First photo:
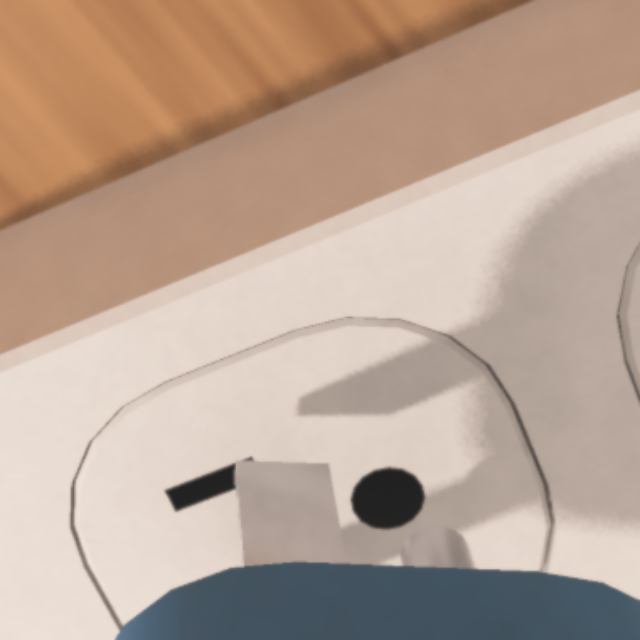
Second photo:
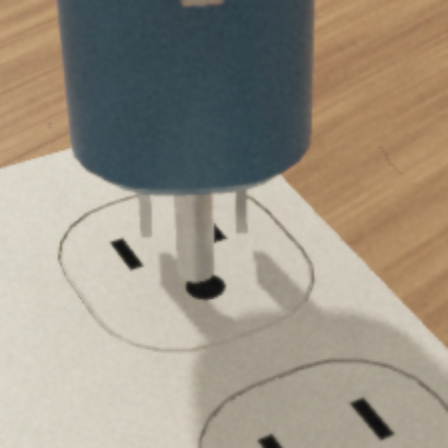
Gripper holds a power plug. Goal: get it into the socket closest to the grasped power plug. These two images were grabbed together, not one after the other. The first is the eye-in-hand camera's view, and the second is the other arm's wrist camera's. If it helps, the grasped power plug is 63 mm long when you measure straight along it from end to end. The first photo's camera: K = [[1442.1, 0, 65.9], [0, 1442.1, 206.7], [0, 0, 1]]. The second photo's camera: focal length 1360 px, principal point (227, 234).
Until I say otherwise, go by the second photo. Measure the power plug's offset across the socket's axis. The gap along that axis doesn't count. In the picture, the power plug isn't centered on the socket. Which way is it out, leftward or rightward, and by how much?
Rightward, 1 mm
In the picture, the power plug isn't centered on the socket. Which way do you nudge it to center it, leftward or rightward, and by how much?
Leftward, 1 mm
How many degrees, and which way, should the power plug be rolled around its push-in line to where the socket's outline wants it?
25° counterclockwise.
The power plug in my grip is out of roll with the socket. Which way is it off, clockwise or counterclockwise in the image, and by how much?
Clockwise, by 25°.
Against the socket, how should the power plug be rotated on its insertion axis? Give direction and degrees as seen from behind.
Anticlockwise 25°
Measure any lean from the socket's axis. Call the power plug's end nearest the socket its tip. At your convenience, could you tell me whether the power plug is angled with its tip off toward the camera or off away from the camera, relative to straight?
Toward
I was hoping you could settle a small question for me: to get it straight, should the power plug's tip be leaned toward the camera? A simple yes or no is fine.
No
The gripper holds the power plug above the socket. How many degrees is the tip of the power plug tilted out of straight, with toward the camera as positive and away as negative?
+2°
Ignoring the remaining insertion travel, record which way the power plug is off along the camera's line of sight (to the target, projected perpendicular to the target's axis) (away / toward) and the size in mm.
Toward, 2 mm
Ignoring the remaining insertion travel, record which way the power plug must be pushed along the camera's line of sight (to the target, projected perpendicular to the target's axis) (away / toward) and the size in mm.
Away, 2 mm
